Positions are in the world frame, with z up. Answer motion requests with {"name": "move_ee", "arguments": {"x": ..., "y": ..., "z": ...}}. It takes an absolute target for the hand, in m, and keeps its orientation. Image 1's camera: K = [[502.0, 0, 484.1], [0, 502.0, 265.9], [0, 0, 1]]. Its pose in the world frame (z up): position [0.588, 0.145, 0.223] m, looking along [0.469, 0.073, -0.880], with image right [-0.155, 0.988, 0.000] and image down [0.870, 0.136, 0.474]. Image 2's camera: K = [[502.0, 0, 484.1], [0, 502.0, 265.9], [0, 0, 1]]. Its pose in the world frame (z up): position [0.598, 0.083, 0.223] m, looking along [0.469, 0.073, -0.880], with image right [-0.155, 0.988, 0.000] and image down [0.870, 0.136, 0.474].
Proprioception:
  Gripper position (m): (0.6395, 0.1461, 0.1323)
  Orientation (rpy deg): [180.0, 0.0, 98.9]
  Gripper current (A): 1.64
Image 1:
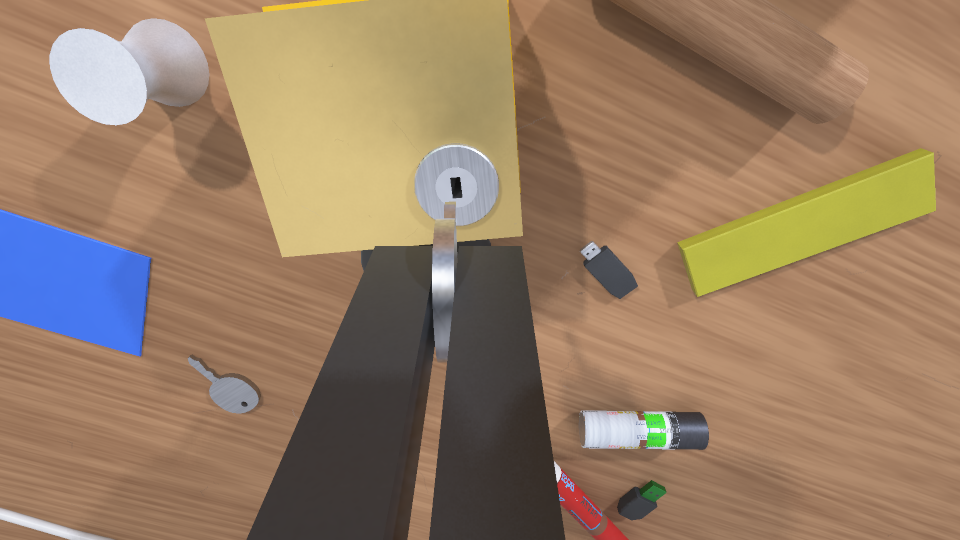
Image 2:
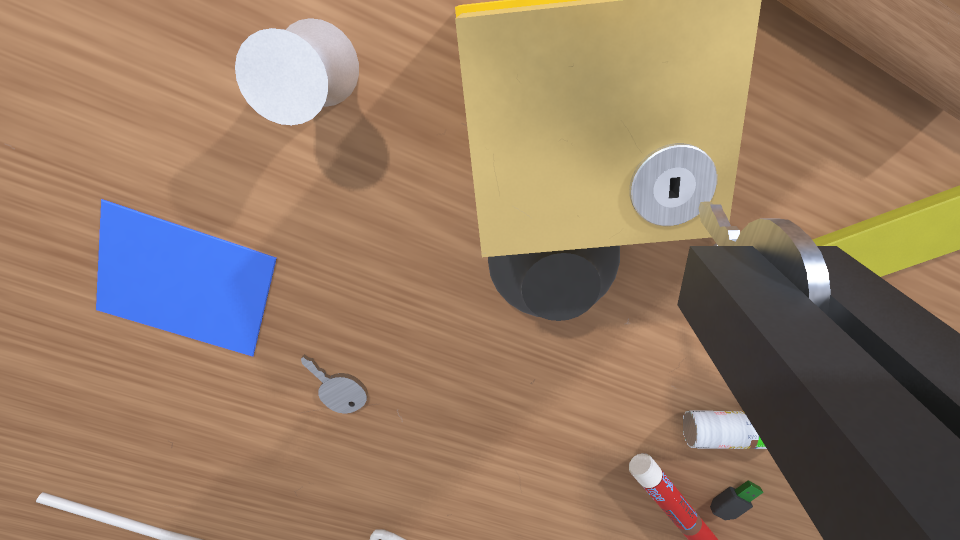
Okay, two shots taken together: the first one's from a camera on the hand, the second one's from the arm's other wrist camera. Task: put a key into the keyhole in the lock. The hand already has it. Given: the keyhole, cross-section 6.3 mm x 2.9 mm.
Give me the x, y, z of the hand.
(0.6395, 0.1461, 0.1323)
